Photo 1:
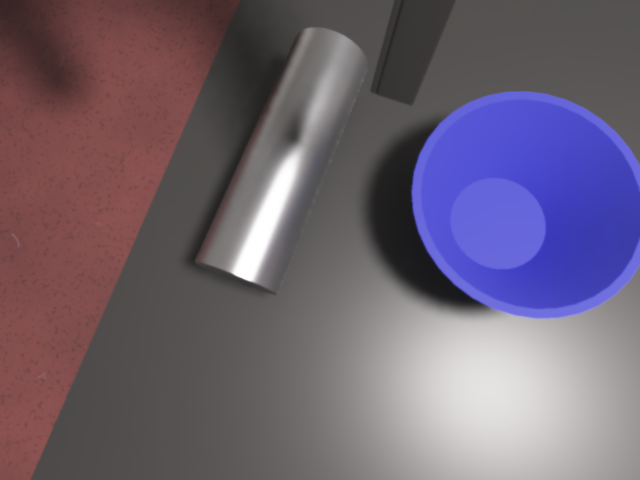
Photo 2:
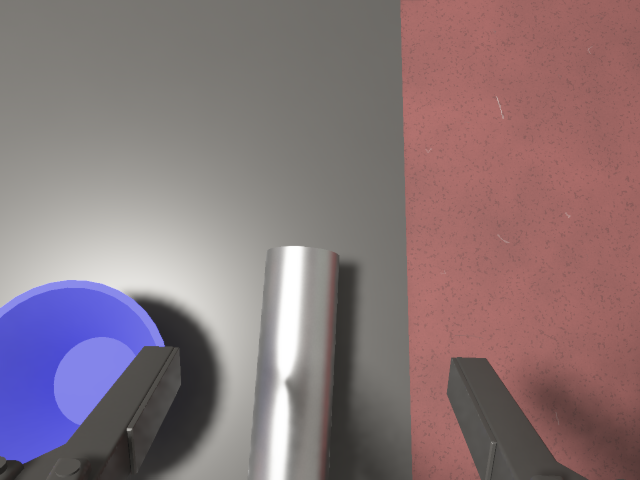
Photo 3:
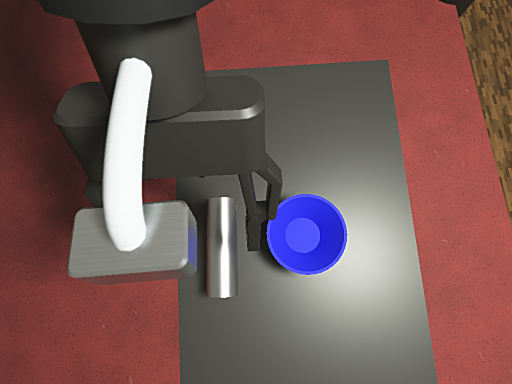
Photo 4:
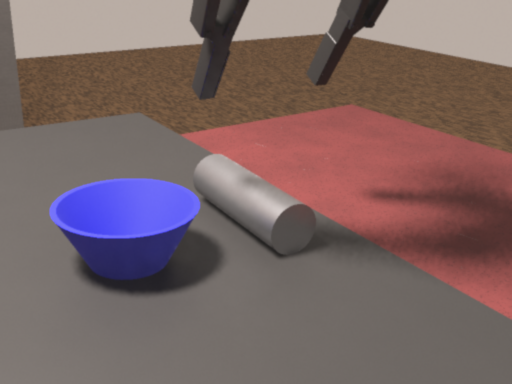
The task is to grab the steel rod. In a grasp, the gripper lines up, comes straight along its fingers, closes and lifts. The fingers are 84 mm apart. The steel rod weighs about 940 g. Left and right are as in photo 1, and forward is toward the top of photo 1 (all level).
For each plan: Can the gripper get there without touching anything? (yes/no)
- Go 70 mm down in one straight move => yes
